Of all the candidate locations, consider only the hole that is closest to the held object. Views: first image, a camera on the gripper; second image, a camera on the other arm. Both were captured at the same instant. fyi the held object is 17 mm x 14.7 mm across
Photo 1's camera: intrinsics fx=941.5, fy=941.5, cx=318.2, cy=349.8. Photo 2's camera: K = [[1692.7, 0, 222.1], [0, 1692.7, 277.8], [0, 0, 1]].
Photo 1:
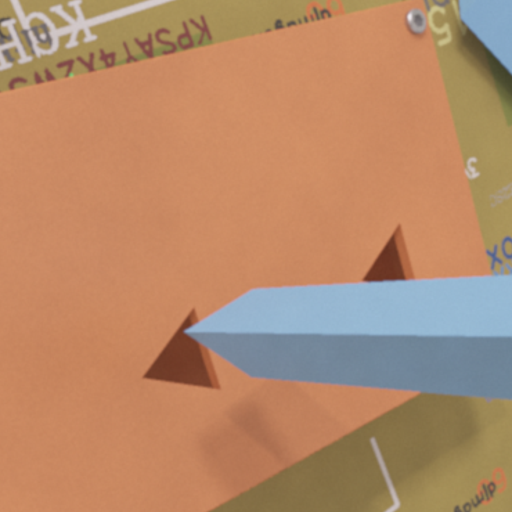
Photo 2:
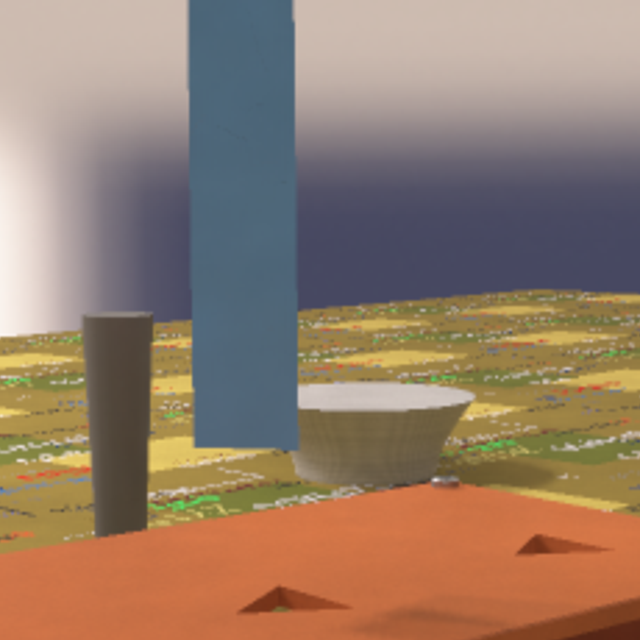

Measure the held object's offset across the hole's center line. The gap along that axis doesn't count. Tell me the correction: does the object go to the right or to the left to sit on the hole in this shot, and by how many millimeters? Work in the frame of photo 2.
To the right, 5.6 millimeters
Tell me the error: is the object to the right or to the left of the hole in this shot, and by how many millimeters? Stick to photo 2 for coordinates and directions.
To the left, 5.6 millimeters
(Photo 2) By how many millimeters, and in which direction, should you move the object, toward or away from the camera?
4.0 mm toward the camera
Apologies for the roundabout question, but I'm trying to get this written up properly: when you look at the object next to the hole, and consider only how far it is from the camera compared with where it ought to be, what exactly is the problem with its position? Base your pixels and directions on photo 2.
It's too far from the camera
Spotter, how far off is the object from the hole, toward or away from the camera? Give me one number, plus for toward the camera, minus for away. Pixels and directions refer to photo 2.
-4.0 mm
